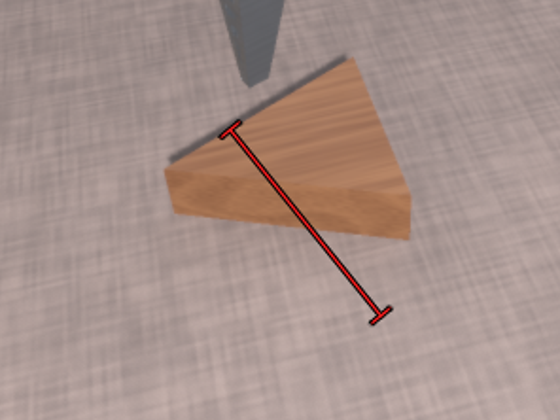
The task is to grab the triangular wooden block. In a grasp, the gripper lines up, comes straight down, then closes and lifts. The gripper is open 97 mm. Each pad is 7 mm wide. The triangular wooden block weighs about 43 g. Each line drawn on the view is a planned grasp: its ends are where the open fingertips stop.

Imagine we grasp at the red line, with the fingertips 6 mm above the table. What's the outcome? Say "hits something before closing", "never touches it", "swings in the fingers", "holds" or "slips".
holds
